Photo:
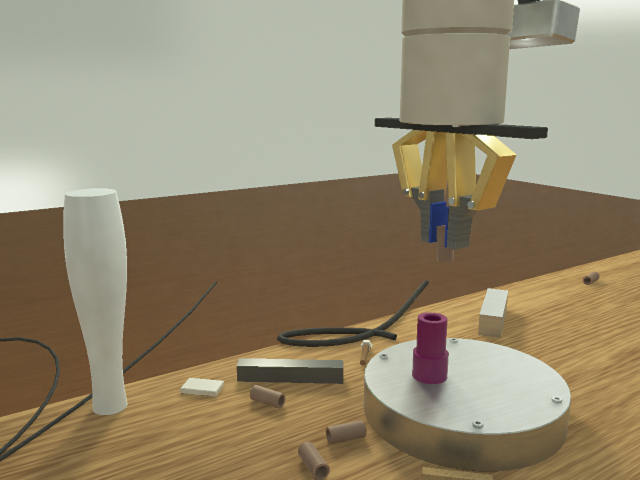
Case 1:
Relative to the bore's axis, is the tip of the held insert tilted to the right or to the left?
right

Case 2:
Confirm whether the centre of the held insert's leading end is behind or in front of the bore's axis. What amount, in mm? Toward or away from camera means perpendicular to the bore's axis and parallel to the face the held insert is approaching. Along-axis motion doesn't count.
9.7 mm behind

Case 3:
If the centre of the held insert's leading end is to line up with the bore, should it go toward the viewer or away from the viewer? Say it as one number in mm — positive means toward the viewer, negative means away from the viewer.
9.7
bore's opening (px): (432, 317)
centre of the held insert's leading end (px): (445, 261)
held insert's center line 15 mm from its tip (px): (444, 238)
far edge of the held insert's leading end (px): (445, 260)
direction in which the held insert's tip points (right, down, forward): [0.02, 1.00, 0.00]
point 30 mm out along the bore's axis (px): (434, 273)
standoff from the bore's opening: 36.0 mm
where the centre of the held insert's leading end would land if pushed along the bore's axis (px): (442, 312)
